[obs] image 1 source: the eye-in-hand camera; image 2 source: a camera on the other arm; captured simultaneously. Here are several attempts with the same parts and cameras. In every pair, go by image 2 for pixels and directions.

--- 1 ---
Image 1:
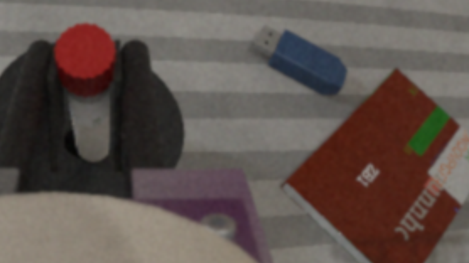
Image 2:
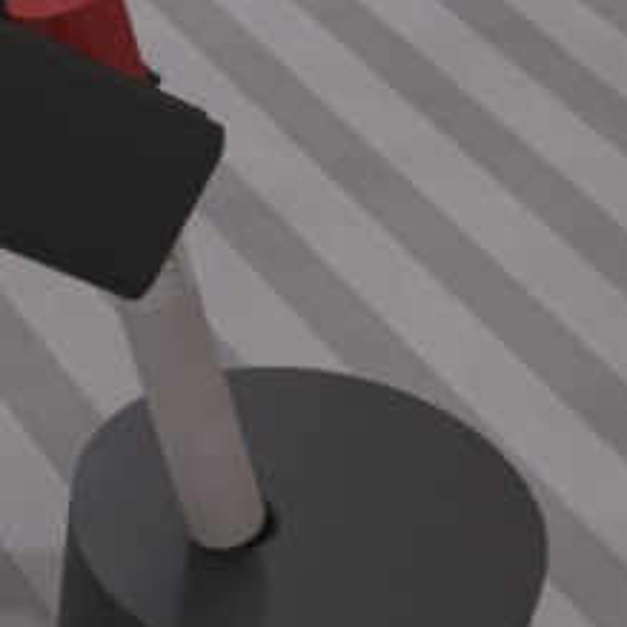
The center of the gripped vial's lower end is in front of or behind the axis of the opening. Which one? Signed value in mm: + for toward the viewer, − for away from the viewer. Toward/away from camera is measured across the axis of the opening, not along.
+3.9
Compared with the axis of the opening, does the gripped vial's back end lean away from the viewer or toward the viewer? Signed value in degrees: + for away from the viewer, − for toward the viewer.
+2
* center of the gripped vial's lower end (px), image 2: (228, 526)

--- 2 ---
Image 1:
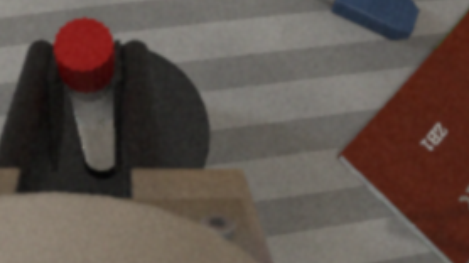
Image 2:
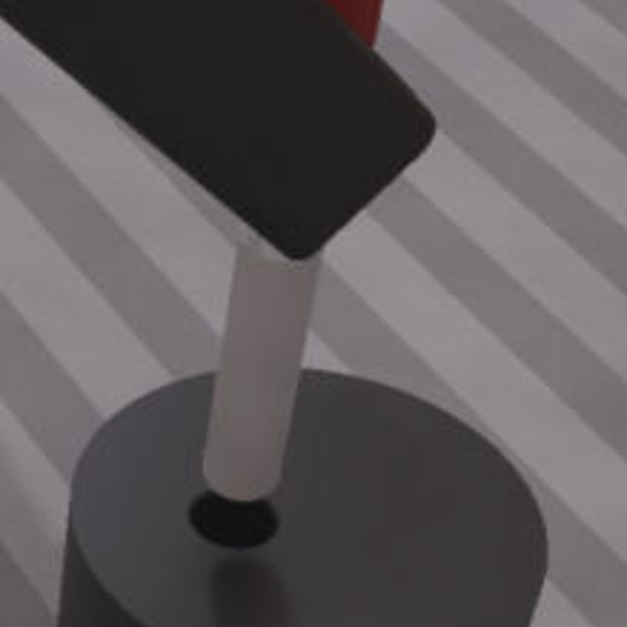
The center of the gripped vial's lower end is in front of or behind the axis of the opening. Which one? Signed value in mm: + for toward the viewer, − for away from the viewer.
+0.1
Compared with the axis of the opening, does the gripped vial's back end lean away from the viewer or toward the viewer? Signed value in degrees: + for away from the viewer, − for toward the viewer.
0
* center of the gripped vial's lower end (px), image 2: (240, 477)

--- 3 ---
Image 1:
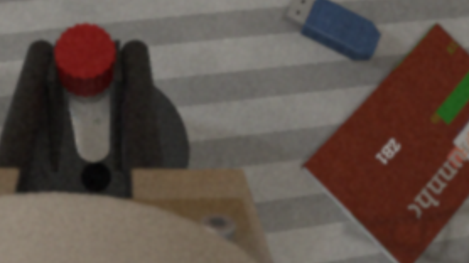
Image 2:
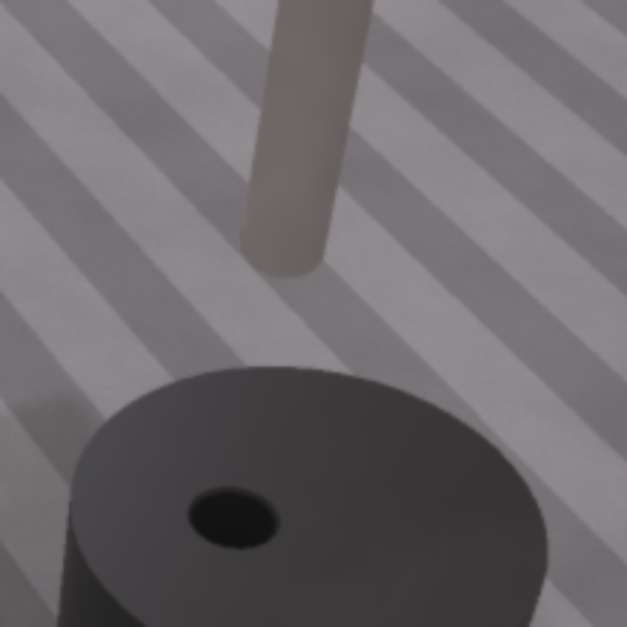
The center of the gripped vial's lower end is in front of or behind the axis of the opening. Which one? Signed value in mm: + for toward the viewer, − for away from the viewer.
0.0
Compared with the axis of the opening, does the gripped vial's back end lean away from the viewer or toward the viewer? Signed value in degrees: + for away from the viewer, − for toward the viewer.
0
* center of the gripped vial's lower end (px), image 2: (280, 255)

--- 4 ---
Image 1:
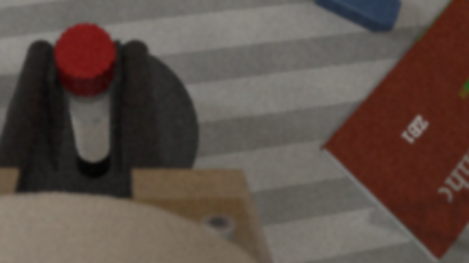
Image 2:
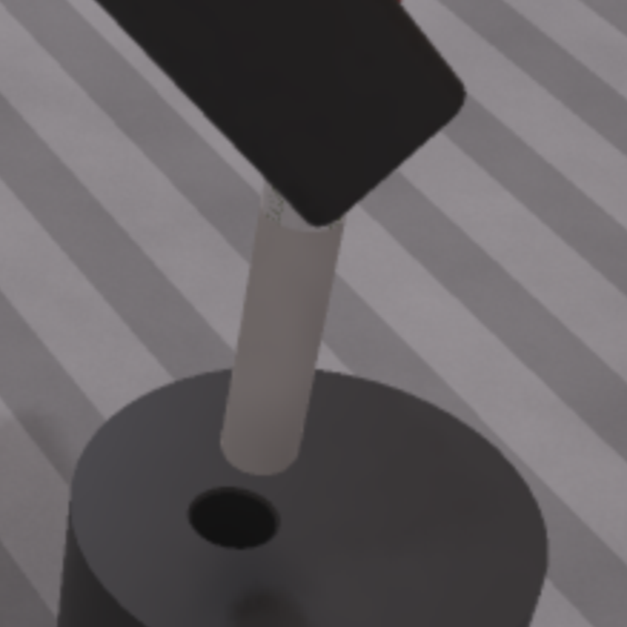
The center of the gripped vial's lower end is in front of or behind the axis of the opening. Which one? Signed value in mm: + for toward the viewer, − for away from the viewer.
-0.9
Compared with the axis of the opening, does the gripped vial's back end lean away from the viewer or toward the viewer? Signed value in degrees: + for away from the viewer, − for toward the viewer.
0
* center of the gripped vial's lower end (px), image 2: (258, 452)

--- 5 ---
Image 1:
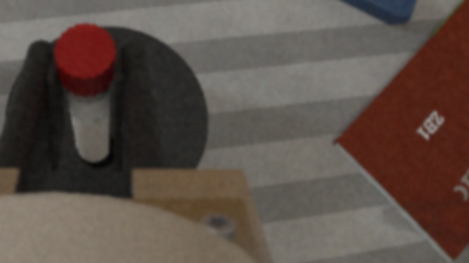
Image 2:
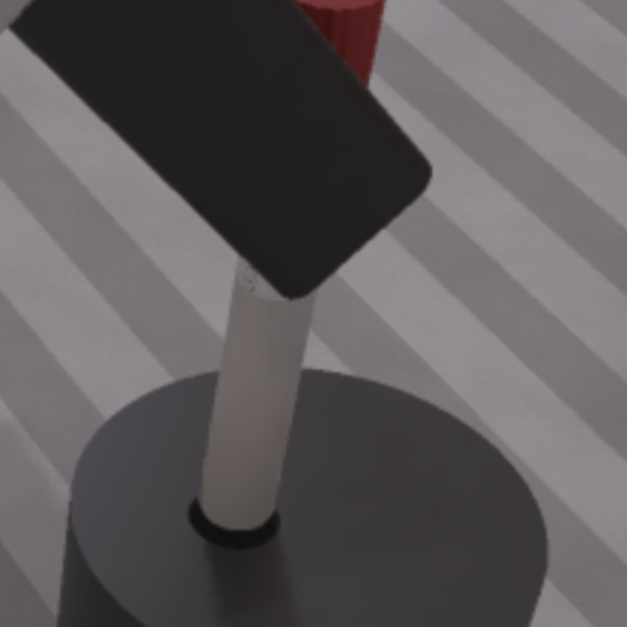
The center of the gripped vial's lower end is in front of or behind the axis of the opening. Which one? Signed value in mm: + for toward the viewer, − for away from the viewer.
-1.9
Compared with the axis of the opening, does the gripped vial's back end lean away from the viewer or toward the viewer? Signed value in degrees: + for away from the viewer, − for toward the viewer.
0
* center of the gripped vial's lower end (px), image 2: (235, 507)
